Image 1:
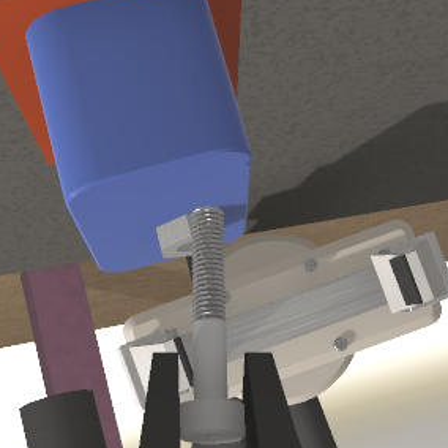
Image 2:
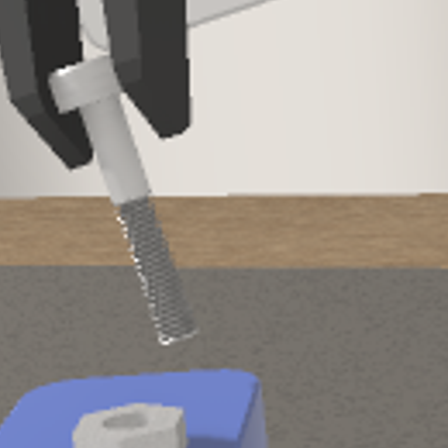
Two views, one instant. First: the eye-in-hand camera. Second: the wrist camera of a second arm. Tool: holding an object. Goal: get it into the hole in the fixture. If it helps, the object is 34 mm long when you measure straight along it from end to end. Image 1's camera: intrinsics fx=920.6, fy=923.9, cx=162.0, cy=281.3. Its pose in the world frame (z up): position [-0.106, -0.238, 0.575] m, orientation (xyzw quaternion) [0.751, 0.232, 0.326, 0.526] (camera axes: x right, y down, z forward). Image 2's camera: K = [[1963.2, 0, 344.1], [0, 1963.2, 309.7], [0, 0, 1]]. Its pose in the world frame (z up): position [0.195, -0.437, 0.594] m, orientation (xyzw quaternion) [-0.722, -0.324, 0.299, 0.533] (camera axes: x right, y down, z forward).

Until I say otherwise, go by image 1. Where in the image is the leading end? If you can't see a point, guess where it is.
[207, 212]
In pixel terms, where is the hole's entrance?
[192, 246]
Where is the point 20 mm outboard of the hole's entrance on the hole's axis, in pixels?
[221, 353]
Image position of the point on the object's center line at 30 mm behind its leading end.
[210, 408]
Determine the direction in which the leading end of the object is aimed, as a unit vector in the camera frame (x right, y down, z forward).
[0.00, -0.95, 0.32]
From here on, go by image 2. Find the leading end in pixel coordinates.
[180, 337]
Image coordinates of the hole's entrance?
[128, 421]
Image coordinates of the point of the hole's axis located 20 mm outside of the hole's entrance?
[106, 239]
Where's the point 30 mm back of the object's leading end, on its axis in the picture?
[97, 97]
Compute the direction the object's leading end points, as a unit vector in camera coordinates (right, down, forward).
[0.32, 0.94, 0.13]
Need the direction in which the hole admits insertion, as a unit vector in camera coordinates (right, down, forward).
[0.09, 0.96, 0.25]
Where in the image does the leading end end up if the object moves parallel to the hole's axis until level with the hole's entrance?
[182, 355]
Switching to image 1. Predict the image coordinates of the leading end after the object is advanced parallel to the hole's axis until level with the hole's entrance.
[203, 199]
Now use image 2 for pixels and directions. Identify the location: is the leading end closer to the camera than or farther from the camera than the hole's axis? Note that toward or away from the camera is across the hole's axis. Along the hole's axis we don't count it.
Farther
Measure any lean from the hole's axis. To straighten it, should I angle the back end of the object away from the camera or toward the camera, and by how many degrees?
Toward the camera, 8 degrees
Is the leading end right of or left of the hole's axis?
Right
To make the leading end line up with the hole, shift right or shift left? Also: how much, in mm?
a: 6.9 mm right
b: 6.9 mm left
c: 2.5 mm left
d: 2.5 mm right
b
